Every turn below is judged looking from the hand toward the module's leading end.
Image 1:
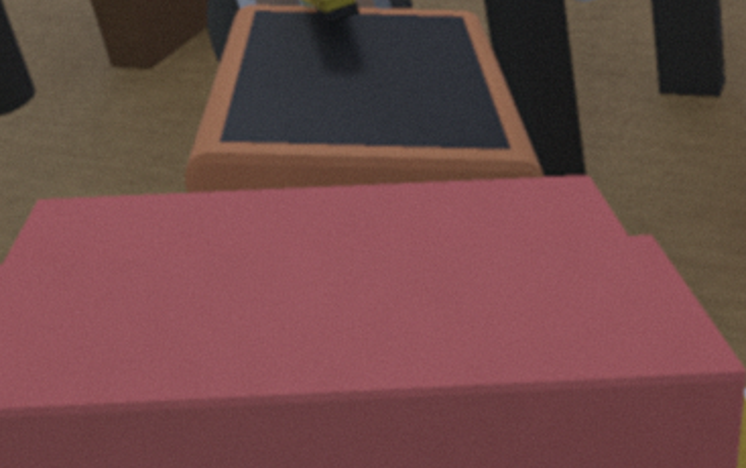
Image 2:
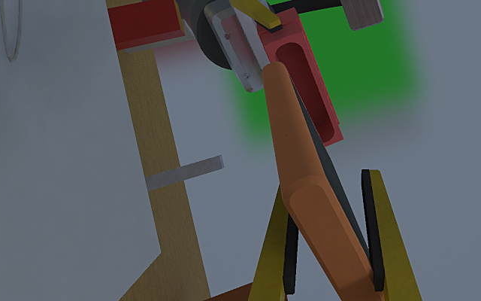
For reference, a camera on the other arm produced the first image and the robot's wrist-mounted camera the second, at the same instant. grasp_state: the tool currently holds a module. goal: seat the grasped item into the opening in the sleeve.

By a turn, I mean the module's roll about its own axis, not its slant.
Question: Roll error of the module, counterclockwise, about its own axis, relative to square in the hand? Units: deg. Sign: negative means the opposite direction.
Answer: +21

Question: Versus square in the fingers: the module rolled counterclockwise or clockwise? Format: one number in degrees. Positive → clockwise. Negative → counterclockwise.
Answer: -21
